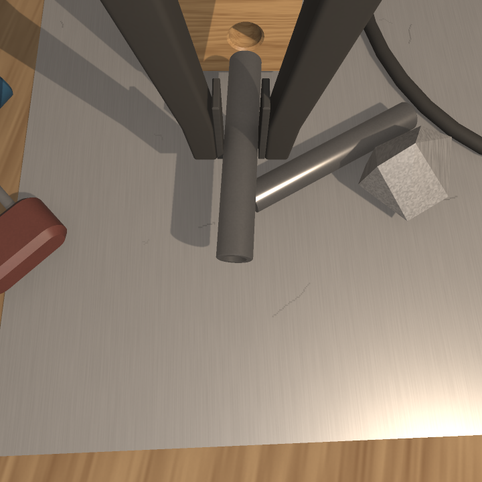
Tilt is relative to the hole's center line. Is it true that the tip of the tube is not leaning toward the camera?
No
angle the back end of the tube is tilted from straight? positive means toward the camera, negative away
-1.7°
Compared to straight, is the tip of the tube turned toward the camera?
Yes
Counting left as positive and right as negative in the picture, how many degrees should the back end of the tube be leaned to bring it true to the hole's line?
-2.9°
